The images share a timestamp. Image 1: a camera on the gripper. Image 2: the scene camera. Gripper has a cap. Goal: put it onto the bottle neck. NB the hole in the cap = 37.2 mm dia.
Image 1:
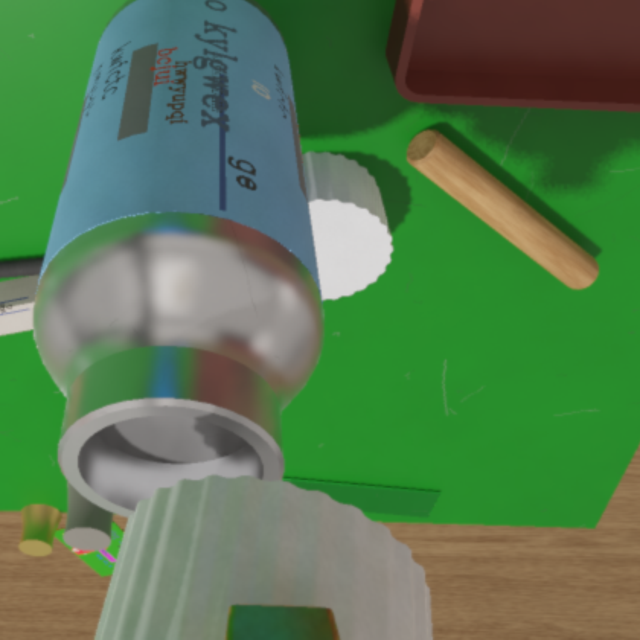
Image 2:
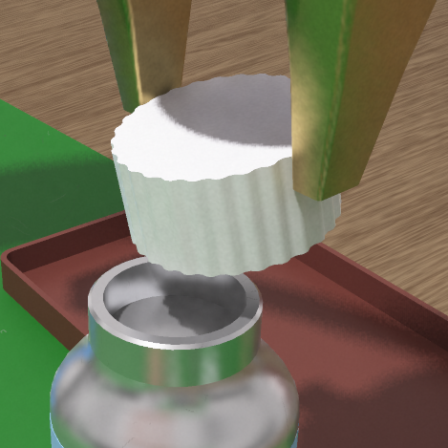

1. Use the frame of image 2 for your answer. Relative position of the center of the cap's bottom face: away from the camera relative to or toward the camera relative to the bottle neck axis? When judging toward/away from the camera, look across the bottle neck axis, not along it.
Away
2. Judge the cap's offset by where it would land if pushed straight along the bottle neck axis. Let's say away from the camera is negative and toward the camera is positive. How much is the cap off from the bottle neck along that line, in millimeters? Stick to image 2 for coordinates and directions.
-10 mm
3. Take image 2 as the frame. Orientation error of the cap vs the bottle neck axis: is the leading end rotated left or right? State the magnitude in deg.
10° right
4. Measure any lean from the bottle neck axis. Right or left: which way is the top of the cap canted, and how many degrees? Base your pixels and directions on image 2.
Left, 10 degrees
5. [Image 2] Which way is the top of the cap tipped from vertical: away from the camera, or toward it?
toward
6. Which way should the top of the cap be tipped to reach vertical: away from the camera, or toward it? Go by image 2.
away
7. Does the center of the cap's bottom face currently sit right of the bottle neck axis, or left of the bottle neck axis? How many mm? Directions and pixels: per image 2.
11 mm right
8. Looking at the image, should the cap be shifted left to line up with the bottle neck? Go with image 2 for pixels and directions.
Yes
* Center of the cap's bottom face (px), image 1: (270, 570)
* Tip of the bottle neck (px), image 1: (170, 470)
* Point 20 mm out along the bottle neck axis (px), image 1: (162, 615)
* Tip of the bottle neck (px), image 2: (174, 296)
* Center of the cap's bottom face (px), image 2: (233, 215)
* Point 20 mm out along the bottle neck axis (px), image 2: (175, 210)
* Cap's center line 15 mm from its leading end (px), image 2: (222, 151)
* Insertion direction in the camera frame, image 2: [0.08, 0.85, 0.53]
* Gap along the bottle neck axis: 14 mm
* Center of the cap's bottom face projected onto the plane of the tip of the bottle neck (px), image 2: (230, 273)
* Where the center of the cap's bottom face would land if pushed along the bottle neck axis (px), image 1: (265, 474)
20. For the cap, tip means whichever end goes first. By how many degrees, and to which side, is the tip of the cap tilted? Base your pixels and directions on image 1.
10° to the right
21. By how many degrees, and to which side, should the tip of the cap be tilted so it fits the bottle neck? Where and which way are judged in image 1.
10° to the left
